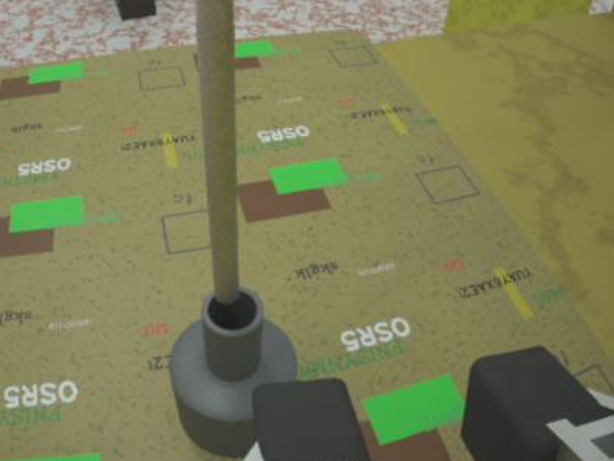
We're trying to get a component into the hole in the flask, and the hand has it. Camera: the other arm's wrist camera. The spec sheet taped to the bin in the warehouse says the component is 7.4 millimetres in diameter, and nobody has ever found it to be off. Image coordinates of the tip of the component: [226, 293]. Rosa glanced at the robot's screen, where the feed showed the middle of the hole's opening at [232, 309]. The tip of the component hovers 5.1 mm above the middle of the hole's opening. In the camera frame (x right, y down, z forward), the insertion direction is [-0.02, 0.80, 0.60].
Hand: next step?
It's lined up and straight, so push it straight in.
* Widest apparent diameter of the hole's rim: 50 px
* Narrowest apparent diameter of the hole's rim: 40 px
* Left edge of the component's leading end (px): [214, 293]
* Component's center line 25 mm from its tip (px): [224, 242]
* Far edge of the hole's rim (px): [232, 289]
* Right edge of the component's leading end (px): [239, 293]
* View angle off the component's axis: 34°
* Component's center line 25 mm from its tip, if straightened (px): [225, 239]
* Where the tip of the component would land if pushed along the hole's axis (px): [227, 303]
